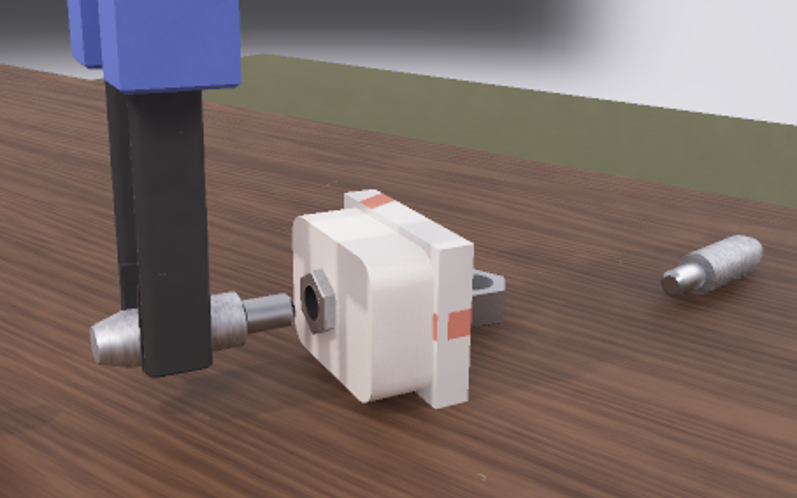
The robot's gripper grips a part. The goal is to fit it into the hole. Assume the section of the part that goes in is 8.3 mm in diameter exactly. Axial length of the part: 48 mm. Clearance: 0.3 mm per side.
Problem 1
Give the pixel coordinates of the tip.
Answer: (291, 308)

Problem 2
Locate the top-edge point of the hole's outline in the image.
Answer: (308, 285)

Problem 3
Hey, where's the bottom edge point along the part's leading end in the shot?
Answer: (293, 320)

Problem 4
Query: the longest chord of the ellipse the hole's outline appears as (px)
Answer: 36 px

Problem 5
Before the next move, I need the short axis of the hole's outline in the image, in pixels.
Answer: 13 px

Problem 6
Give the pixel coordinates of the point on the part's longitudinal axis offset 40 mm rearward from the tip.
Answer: (129, 338)

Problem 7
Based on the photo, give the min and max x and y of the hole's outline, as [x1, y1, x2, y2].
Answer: [304, 285, 318, 320]

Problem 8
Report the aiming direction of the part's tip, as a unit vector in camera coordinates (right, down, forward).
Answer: [0.88, -0.15, 0.45]

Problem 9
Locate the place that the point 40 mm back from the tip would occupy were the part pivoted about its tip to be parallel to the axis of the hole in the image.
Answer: (129, 338)

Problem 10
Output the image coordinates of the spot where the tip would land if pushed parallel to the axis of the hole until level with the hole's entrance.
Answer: (310, 305)

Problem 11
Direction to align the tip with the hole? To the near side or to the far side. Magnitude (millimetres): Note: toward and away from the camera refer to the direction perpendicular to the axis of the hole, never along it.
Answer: near side, 0.6 mm

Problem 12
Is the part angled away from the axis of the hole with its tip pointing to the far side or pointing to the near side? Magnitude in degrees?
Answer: far side, 1°
